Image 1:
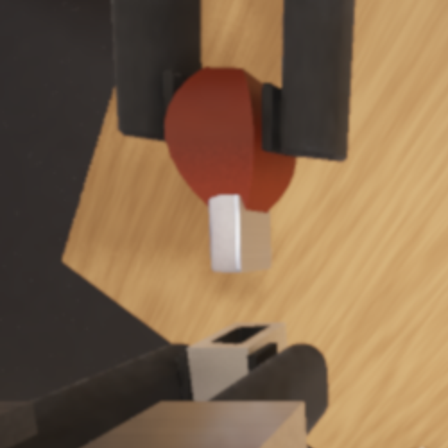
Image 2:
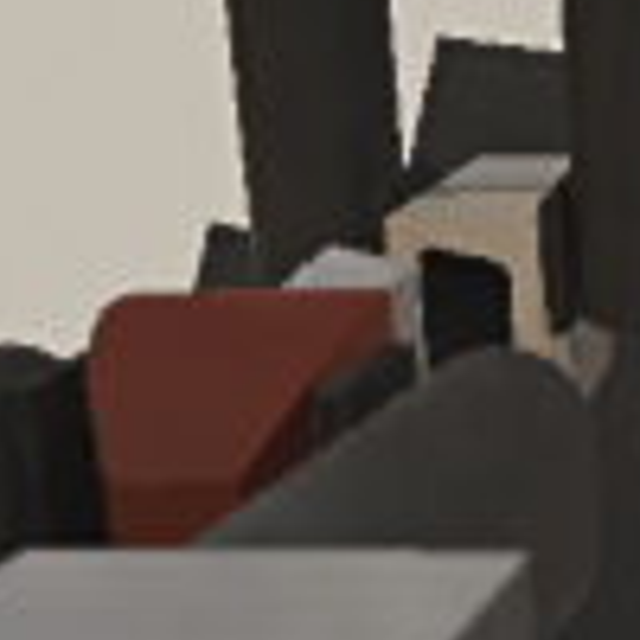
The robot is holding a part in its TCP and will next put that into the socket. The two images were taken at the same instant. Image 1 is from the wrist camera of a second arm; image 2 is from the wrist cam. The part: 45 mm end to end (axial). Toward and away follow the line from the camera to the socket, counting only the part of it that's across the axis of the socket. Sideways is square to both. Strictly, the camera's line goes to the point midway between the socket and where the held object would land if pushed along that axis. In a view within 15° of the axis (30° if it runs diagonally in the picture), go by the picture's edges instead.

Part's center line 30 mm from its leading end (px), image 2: (263, 477)
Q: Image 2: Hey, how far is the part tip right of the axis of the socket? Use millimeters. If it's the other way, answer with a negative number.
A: -4
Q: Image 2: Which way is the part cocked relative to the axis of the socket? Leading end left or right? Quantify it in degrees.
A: Right, 2°
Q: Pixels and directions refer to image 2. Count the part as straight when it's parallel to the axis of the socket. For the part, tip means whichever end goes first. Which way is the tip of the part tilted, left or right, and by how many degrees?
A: Right, 2 degrees
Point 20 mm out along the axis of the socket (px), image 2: (419, 397)
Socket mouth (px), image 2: (469, 343)
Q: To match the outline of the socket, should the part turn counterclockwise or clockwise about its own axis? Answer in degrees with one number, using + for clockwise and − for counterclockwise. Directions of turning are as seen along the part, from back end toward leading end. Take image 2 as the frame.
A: 0
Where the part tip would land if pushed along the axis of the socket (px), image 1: (248, 338)
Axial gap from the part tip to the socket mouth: 17 mm
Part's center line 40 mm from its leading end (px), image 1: (236, 97)
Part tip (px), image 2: (381, 345)
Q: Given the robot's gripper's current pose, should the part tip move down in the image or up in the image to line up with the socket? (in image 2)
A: Down
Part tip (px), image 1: (241, 270)
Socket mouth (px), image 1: (240, 334)
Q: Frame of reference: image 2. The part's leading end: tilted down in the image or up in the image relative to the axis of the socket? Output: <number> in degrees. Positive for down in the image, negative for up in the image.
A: -5
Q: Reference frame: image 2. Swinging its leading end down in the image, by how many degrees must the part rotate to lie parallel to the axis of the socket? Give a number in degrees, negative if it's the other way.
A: +5
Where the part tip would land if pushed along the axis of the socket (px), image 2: (427, 304)
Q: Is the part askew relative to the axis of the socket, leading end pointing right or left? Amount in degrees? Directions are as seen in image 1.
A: Left, 4°
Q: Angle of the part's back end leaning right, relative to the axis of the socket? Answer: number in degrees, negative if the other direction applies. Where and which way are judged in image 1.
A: +4
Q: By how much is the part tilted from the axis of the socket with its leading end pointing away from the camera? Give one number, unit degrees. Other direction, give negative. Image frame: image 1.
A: -4
